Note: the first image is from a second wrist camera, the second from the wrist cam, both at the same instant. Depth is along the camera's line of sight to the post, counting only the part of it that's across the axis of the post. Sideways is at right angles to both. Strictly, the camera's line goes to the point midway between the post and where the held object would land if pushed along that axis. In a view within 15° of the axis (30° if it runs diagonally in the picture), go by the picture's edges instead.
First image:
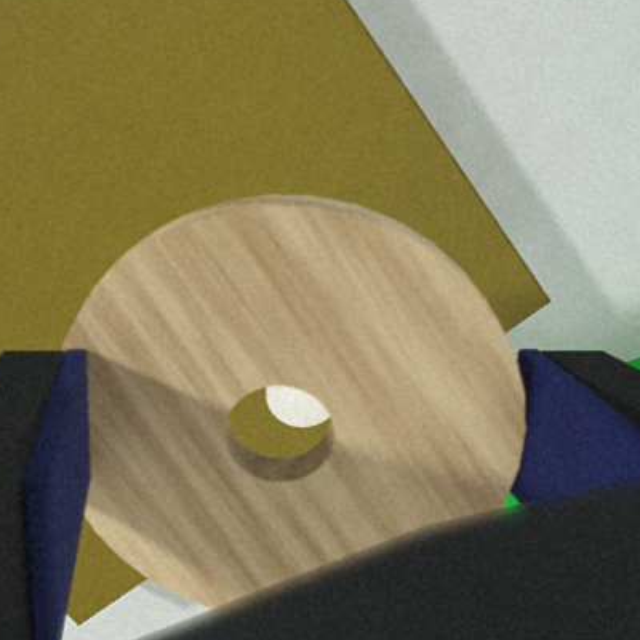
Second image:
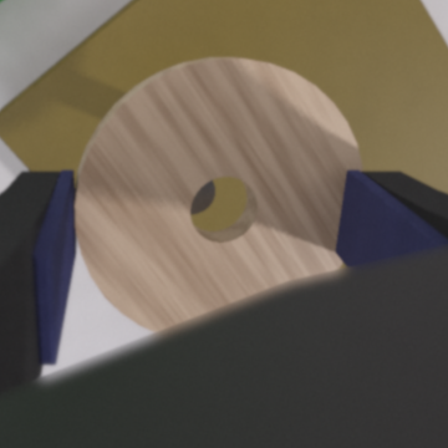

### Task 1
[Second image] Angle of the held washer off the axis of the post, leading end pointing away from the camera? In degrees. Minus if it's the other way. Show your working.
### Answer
If it were straight, the held washer would be seen about 25° from end-on
It's seen about 25° from end-on
Its tail end leans 25 - 25 = 0°
So: 0
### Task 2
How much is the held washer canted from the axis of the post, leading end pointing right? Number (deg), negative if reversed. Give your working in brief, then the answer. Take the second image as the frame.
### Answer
Leading end at (215, 200)
10 mm back along its center line: (236, 223)
If it were straight, that would be at (226, 228)
The difference has a component of 10.8 px right
At about 7.2 px/mm, that's 10.8 / 7.2 = 1.5 mm
Its tail end leans asin(1.5 / 10) = 9° that way, so its leading end points left
So: -9
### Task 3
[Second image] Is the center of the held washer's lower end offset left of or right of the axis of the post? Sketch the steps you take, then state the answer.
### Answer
Leading end at (215, 200), post at (191, 192)
Gap along the axis ≈ 4.5 mm
Pushed straight on, it lands at (210, 190)
Its miss has a component of 19.1 px right
Scale that way ≈ 6.03 px/mm
Offset = 19.1 / 6.03 = 3.2 mm
So: right
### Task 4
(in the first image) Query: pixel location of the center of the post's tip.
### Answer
(304, 392)
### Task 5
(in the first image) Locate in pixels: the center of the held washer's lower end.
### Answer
(279, 413)
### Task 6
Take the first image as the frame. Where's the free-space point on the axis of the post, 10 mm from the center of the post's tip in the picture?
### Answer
(320, 432)
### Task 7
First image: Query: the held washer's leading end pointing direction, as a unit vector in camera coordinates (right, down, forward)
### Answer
[0.13, -0.38, 0.91]
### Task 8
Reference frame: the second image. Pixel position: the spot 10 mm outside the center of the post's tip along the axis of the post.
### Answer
(199, 217)
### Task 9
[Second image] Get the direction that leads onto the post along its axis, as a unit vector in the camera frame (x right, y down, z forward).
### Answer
[0.00, -0.32, 0.95]
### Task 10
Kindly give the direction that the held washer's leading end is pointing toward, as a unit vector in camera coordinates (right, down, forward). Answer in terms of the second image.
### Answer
[-0.13, -0.24, 0.96]
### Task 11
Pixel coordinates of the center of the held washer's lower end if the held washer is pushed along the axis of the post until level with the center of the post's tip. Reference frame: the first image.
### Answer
(273, 395)
